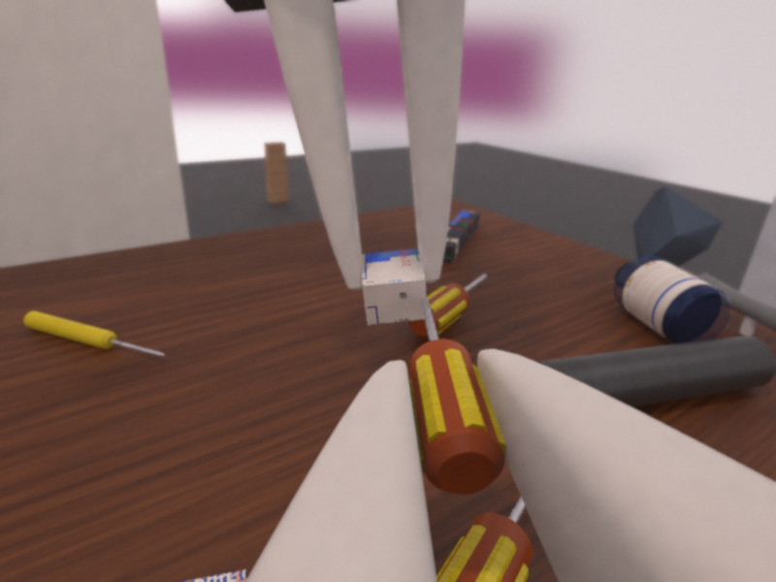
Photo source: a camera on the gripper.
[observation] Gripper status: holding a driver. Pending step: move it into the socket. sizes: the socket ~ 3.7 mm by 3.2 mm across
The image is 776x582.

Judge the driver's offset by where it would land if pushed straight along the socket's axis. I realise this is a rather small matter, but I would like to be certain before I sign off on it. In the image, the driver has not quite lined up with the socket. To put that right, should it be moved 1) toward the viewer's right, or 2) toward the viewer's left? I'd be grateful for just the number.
2
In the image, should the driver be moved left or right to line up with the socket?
Left
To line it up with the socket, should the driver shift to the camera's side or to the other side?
the camera's side
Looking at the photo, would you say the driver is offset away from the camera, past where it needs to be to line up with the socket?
Yes
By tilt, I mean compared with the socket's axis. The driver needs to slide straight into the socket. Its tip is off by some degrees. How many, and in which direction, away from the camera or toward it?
5 degrees, away from the camera.
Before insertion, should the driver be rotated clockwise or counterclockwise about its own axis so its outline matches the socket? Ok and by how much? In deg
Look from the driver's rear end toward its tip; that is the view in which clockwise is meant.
Unclear from this view: probably between 32° clockwise and 2° counterclockwise. I'd look again from closer, or from another side.
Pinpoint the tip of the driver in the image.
(424, 300)
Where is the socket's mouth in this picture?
(403, 295)
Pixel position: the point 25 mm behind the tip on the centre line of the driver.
(432, 332)
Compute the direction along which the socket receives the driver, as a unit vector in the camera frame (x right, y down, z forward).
[-0.05, -0.51, 0.86]
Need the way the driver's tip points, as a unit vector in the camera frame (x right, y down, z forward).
[-0.04, -0.43, 0.90]
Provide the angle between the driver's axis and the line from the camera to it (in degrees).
28
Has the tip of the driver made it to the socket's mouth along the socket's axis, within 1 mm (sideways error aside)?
Yes
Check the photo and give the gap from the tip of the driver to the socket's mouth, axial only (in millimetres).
0
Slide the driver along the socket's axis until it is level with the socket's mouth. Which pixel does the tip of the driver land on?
(424, 300)
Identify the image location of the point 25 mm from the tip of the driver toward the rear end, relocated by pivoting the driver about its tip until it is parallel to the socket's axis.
(432, 337)
